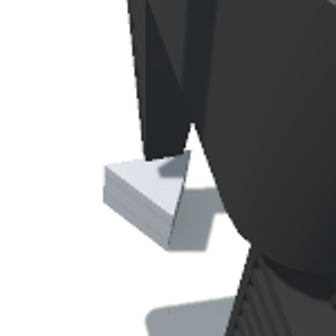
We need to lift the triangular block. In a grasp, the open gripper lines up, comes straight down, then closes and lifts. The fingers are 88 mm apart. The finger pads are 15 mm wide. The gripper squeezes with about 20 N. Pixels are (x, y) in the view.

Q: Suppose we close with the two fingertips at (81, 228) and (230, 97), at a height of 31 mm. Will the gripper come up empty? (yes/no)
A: yes
